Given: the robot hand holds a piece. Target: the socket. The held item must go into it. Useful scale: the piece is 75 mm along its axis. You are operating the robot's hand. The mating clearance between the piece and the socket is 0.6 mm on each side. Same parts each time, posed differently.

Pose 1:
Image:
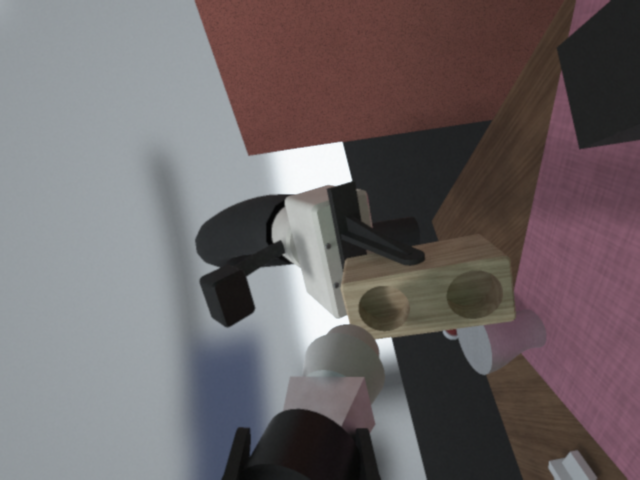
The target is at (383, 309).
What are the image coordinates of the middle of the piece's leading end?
(351, 348)

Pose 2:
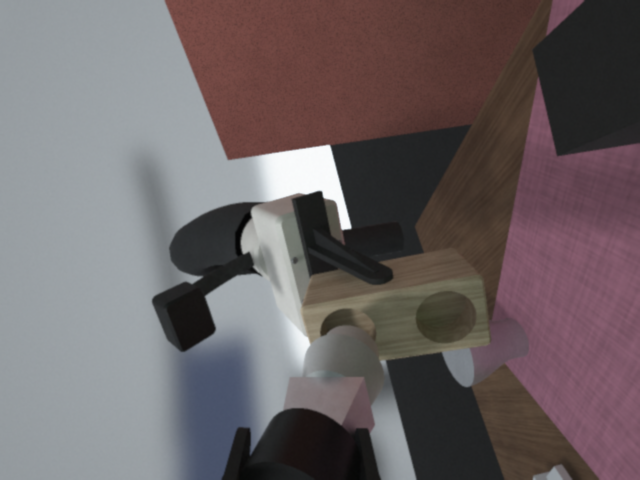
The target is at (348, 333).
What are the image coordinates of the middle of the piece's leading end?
(350, 349)

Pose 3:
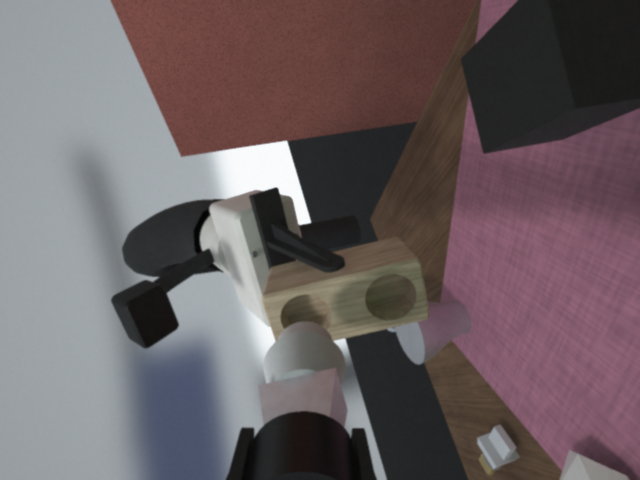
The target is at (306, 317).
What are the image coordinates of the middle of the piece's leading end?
(305, 344)

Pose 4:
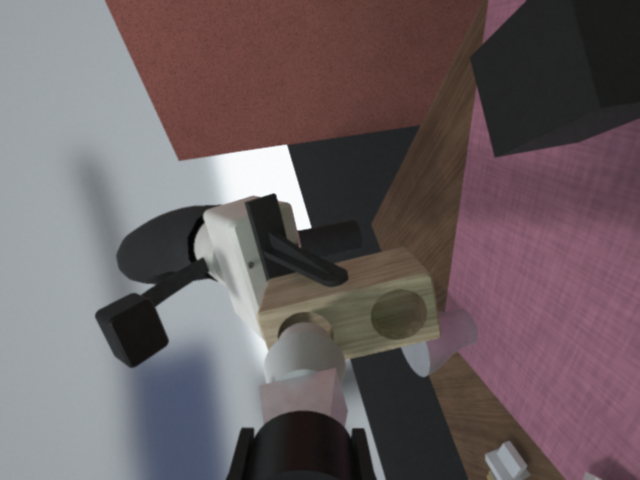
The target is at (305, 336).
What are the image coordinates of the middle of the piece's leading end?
(305, 345)

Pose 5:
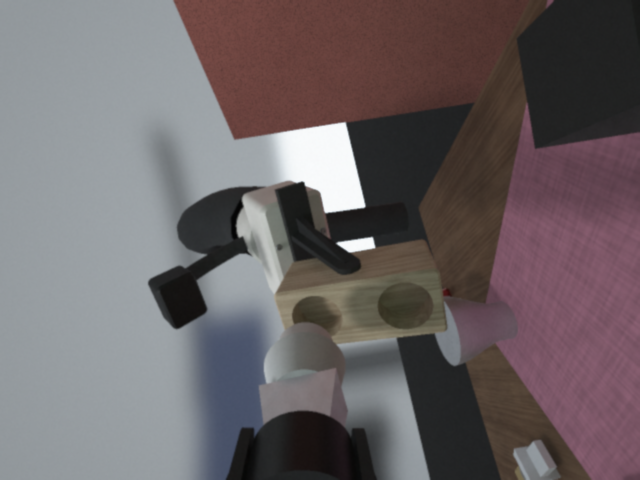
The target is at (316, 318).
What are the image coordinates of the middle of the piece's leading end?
(305, 345)

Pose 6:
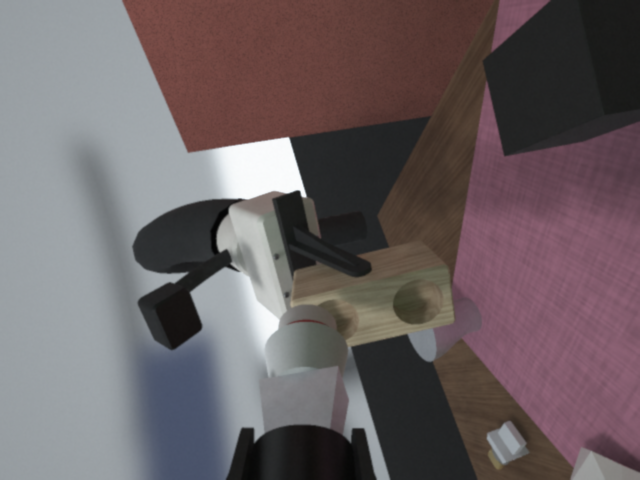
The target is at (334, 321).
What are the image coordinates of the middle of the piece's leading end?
(307, 325)
